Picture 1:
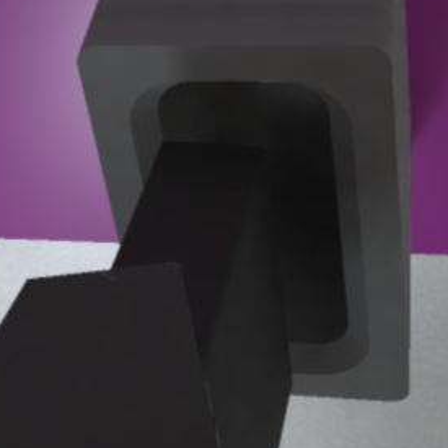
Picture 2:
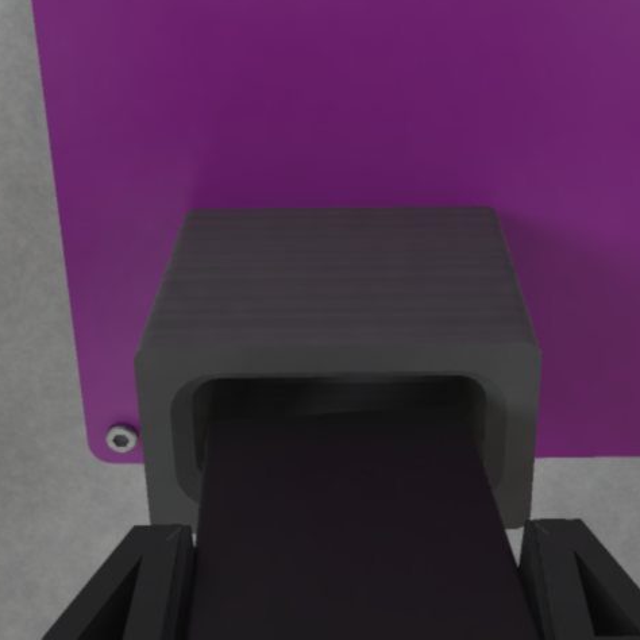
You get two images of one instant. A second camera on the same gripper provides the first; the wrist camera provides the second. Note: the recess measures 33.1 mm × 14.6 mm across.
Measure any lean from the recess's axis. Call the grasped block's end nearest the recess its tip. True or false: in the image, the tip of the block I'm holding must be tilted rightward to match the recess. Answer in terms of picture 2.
True
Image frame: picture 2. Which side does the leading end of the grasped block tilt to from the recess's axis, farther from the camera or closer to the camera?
Farther
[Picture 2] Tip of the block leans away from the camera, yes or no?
Yes
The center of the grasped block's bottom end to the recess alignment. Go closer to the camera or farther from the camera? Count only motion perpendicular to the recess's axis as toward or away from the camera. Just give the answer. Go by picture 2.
Farther
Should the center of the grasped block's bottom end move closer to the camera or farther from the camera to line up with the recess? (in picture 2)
Farther
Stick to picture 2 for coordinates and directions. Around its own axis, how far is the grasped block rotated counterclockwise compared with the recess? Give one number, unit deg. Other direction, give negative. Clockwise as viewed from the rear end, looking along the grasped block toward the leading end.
0.0
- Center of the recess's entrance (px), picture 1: [255, 239]
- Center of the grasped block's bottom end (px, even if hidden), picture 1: [231, 264]
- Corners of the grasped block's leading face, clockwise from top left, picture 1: [168, 141], [262, 148], [287, 376], [203, 366]
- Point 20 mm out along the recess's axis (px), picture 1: [225, 443]
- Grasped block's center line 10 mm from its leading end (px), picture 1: [205, 354]
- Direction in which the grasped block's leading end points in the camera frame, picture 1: [0.26, -0.48, 0.84]
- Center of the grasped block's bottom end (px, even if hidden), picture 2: [337, 446]
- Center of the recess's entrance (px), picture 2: [339, 442]
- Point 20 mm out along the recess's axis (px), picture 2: [337, 585]
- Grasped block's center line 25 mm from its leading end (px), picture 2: [357, 624]
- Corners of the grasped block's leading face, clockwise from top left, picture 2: [212, 421], [459, 406], [457, 469], [216, 485]
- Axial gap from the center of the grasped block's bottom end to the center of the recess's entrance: 2.9 mm
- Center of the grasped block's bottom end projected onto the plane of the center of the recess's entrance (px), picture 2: [338, 428]
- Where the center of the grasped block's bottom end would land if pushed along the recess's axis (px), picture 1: [235, 239]
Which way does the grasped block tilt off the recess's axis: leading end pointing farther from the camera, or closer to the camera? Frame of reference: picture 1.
Farther
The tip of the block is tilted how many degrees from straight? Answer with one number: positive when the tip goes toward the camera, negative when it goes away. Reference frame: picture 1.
-3.6°
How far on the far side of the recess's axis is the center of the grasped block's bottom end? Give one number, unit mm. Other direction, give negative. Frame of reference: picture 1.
+0.5
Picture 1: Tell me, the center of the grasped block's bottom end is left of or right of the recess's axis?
Left
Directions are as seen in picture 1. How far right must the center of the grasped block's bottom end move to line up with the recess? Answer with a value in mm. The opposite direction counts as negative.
+1.8
